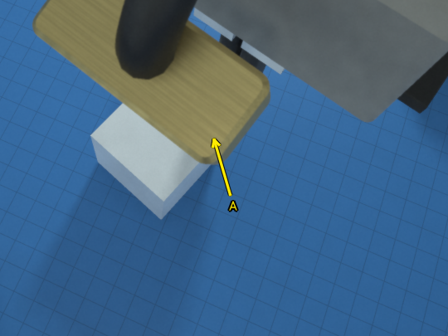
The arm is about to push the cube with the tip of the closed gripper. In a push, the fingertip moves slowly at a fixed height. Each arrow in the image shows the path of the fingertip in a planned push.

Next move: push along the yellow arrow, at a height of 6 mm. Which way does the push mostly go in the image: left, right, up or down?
up

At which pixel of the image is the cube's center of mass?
(158, 146)

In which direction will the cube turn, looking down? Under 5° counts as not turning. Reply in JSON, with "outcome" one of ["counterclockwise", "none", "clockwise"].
{"outcome": "counterclockwise"}
